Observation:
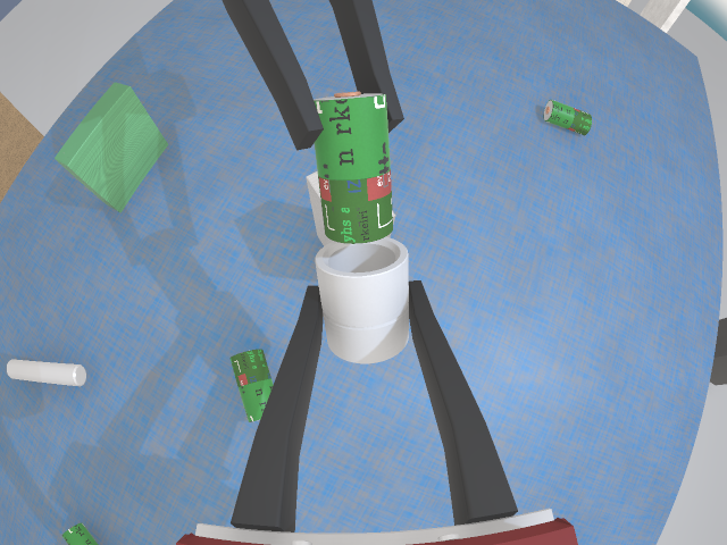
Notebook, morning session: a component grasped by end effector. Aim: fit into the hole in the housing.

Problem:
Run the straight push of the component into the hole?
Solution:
Yes. It's lined up and straight, so slide it straight in.
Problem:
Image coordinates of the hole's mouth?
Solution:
[361, 253]
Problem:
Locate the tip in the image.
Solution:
[359, 230]
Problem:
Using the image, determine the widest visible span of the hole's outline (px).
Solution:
68 px
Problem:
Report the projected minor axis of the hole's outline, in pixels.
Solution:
30 px
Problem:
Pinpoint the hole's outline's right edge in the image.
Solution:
[395, 250]
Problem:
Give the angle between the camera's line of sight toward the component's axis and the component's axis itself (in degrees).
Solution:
67.4 deg
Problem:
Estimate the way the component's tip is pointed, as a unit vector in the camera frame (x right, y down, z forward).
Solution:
[0.08, 0.87, 0.49]
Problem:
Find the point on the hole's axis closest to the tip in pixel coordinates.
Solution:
[359, 230]
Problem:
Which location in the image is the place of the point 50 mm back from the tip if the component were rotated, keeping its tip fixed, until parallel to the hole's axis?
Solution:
[347, 96]
